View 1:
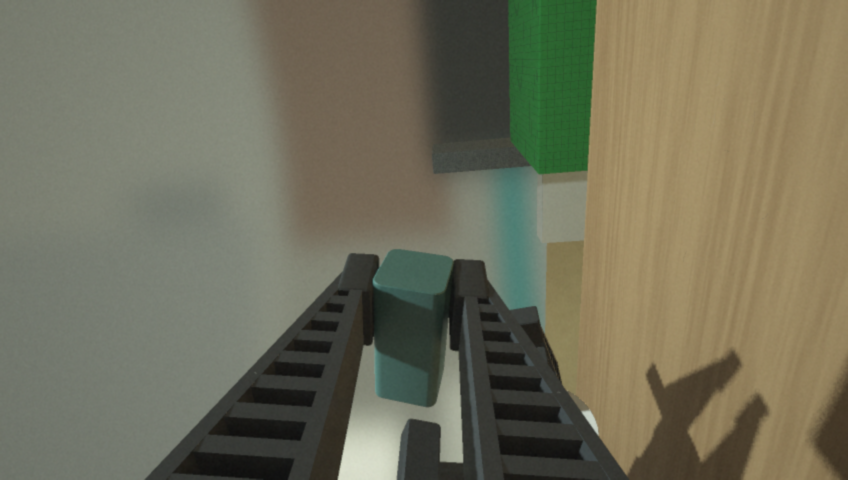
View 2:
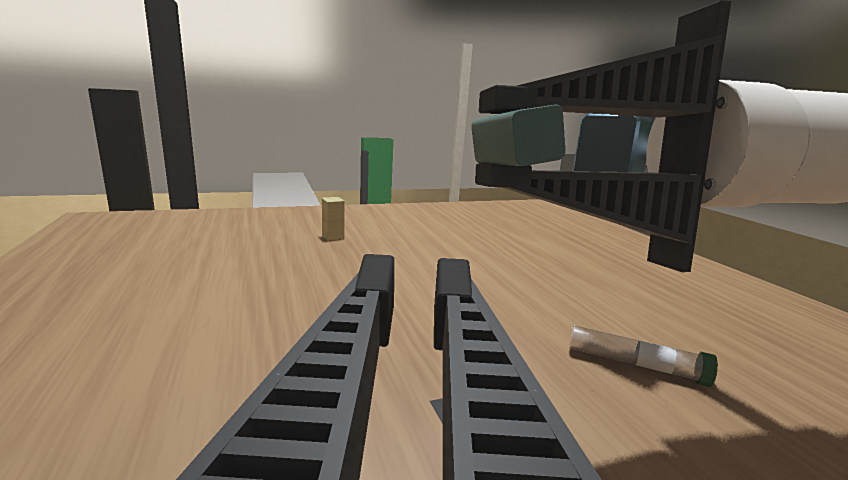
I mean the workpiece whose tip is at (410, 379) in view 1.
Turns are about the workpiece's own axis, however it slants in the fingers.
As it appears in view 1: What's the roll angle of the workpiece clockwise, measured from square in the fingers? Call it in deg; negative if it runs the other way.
10

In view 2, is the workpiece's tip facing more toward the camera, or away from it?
Toward

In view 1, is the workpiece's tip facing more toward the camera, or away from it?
Away

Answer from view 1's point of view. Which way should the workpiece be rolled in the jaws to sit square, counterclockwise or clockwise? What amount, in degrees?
Counterclockwise, 10°

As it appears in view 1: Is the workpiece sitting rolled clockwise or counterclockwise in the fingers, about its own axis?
Clockwise
